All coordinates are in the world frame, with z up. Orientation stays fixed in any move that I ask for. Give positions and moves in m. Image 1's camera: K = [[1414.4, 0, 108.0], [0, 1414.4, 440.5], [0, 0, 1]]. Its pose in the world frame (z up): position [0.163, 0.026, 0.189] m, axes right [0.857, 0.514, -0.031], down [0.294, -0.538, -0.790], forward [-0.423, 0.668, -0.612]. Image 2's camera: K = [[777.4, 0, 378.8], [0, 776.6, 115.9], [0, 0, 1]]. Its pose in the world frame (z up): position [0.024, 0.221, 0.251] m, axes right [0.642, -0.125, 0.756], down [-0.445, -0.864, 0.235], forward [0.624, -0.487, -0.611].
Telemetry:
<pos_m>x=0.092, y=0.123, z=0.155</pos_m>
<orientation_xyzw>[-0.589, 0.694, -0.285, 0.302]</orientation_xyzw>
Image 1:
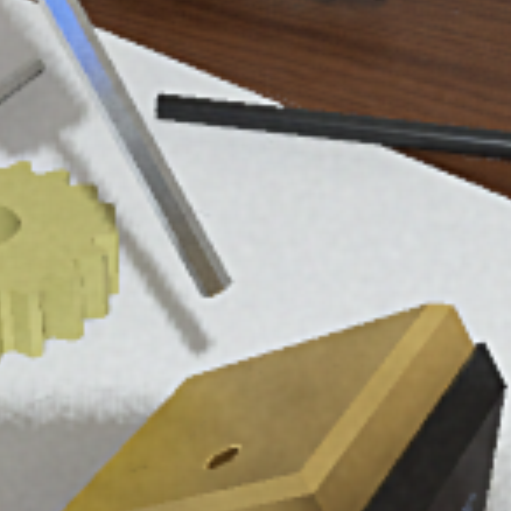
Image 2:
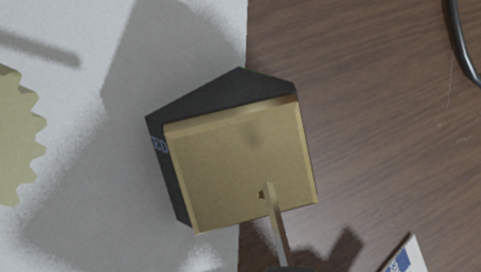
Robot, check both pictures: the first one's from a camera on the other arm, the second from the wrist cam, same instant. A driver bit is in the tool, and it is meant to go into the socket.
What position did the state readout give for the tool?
x=0.092, y=0.123, z=0.155

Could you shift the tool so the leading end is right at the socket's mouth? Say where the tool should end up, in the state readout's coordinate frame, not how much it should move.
x=0.097, y=0.114, z=0.145
